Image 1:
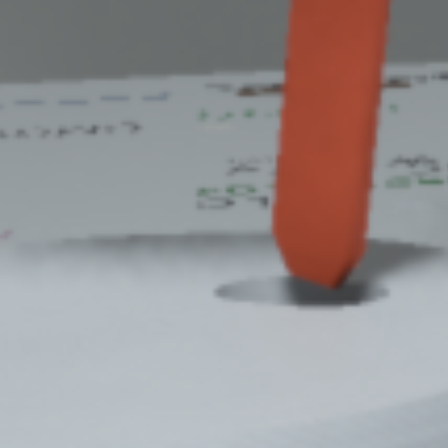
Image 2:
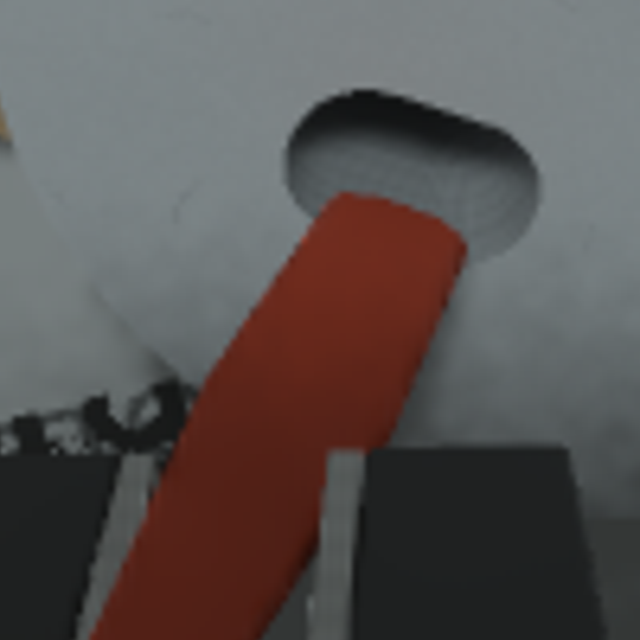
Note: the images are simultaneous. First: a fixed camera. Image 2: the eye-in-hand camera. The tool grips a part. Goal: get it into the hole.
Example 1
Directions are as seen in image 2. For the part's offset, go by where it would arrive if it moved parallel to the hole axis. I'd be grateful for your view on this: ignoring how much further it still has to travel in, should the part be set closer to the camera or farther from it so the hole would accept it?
closer

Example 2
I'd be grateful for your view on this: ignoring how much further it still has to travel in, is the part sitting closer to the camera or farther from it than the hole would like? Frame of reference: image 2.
farther

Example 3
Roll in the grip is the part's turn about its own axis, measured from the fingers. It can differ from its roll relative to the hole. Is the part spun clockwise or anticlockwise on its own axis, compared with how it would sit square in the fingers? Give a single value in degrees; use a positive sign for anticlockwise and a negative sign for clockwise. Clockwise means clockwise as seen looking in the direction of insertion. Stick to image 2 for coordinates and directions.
-20

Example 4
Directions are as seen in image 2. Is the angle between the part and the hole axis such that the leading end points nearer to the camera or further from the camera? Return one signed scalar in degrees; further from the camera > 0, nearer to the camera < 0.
+14

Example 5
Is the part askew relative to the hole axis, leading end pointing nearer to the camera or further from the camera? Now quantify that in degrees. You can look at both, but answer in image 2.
14° further

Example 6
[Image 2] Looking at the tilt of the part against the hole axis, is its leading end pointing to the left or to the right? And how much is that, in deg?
9° right

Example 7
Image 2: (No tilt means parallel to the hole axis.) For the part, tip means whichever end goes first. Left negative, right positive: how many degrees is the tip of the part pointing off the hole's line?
9°
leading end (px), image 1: (314, 277)
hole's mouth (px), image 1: (301, 292)
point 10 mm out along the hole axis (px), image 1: (295, 188)
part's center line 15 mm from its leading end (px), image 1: (327, 135)
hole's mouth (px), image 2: (413, 179)
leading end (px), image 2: (403, 218)
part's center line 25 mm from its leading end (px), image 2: (346, 322)
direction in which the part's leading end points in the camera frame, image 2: [0.07, -0.18, 0.98]
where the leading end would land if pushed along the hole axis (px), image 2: (402, 212)
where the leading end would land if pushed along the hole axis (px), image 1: (314, 286)

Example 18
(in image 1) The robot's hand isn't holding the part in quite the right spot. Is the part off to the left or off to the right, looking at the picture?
It's off to the right.

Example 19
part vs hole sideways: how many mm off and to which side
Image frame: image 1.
1.3 mm, right

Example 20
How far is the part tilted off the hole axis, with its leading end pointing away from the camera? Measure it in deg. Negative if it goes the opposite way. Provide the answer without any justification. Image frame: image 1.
+15

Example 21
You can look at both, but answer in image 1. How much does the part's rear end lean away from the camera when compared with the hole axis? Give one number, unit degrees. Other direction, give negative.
-15
